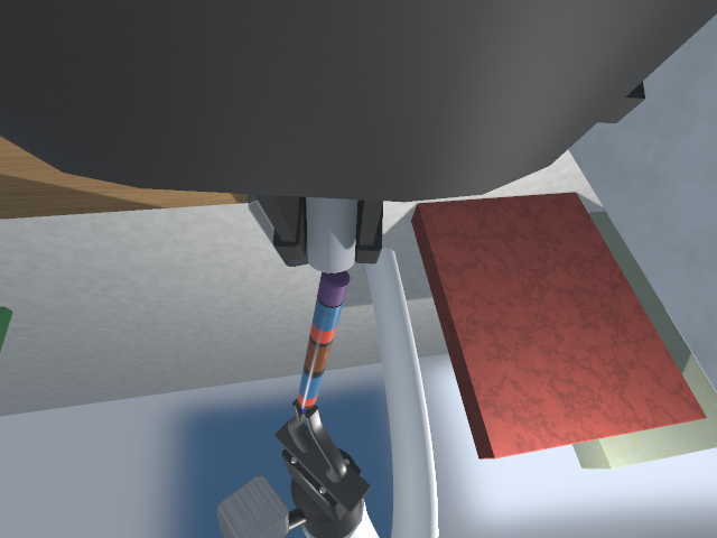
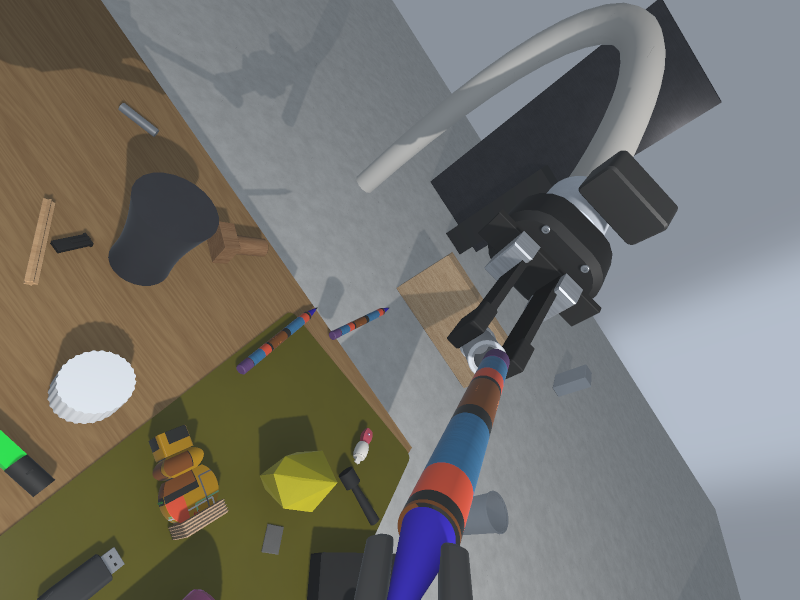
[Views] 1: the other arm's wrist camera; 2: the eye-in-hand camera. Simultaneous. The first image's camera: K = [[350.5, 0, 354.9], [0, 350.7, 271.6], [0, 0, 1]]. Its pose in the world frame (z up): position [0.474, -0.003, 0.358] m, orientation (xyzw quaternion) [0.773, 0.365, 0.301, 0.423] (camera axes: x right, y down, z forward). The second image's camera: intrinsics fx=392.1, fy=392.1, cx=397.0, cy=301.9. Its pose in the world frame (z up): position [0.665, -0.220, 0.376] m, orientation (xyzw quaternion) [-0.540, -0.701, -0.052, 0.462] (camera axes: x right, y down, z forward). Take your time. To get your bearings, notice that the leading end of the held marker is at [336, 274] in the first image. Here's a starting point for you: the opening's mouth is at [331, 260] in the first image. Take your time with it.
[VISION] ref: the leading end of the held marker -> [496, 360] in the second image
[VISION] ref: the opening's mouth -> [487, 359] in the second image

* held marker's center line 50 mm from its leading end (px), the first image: [320, 341]
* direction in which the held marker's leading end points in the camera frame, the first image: [0.20, -0.68, -0.71]
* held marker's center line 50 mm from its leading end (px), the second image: [481, 398]
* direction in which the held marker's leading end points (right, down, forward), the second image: [0.34, -0.12, 0.93]
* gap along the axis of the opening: 5 mm
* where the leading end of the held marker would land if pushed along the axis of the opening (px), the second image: [495, 358]
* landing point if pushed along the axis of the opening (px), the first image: [336, 264]

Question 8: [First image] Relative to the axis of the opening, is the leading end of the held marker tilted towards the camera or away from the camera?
towards

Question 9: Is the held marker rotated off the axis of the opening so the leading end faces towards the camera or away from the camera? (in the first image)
towards

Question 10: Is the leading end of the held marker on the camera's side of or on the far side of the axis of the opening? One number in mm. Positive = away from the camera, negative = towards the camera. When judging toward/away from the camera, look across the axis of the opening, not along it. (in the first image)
-3

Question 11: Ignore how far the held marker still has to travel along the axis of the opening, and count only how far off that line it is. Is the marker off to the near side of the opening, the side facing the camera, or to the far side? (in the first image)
near

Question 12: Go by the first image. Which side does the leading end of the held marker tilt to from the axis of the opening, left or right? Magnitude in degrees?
right, 8°

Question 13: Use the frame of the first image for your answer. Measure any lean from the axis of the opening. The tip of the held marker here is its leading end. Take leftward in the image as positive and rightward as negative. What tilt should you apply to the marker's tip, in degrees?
8°

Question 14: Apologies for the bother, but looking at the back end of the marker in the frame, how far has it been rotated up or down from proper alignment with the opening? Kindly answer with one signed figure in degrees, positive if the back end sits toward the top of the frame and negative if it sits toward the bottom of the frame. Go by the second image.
-2°

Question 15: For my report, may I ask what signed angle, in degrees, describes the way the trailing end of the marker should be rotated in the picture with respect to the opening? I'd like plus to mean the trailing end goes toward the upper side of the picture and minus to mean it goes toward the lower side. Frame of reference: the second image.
+2°

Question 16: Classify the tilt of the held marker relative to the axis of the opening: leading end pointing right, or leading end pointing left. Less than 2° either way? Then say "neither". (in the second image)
right

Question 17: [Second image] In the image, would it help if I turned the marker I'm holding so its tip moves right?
No
